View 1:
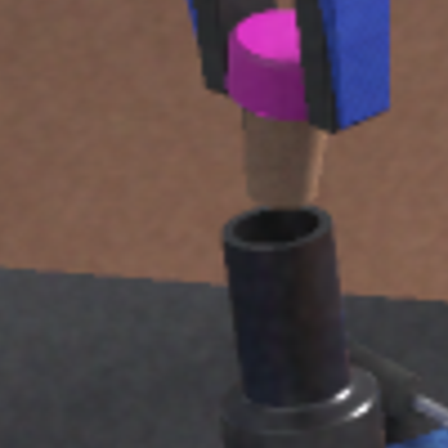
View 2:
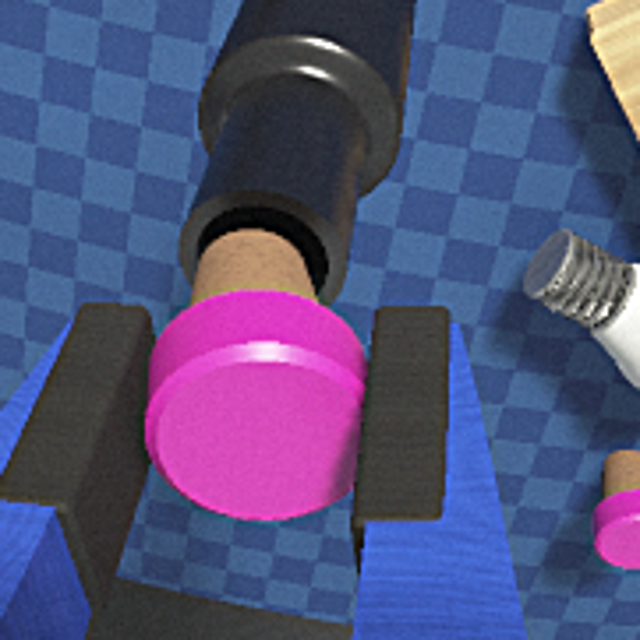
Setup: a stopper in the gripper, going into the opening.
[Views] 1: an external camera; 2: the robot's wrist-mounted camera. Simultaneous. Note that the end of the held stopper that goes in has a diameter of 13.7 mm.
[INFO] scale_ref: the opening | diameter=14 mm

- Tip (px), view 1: (280, 191)
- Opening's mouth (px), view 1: (276, 226)
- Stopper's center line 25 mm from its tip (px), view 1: (290, 52)
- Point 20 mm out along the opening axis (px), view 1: (261, 110)
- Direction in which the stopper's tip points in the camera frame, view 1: [-0.10, 0.86, 0.50]
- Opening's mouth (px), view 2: (261, 260)
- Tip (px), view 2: (251, 276)
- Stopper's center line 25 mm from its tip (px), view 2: (262, 423)
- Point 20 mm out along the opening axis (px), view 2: (229, 379)
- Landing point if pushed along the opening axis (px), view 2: (259, 247)
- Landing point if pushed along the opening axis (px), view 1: (284, 222)
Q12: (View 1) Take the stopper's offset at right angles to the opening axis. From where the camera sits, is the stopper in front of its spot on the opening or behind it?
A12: behind
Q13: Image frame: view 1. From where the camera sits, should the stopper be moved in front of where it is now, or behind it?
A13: in front
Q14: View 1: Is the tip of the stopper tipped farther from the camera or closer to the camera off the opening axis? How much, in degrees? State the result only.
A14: Farther, 6.7°
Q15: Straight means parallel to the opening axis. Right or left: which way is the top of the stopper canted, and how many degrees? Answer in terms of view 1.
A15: Right, 9.8 degrees
